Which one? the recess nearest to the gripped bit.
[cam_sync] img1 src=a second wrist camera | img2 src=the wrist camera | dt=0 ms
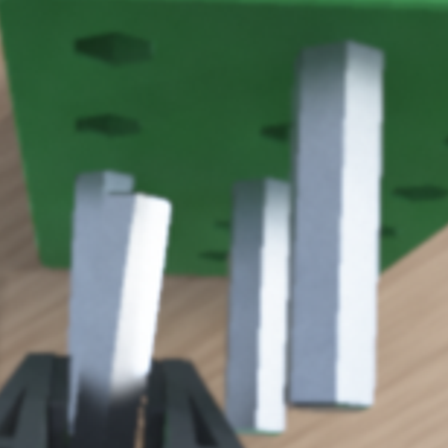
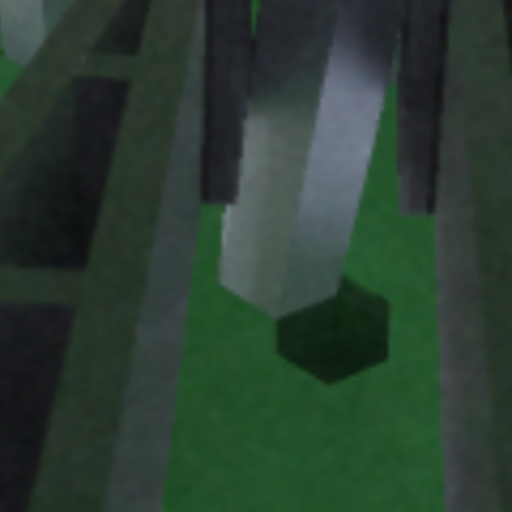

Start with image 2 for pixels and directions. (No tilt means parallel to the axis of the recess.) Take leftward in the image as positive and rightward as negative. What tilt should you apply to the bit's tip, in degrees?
-5°

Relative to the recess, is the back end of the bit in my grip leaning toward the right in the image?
Yes

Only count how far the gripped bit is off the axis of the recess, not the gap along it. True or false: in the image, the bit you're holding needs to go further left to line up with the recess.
False

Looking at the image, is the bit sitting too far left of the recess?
Yes
